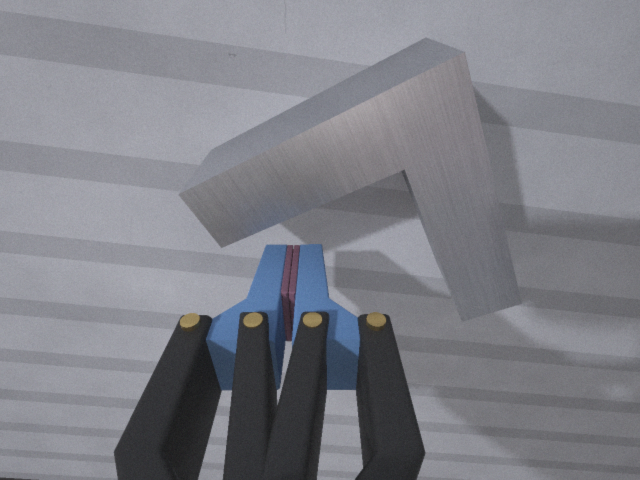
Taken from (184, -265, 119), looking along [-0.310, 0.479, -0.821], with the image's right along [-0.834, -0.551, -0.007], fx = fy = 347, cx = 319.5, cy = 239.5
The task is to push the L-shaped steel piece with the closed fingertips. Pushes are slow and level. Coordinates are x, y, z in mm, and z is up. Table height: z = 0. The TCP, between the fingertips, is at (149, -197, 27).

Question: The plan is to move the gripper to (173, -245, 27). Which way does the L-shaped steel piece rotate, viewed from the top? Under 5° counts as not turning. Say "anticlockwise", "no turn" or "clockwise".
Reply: clockwise
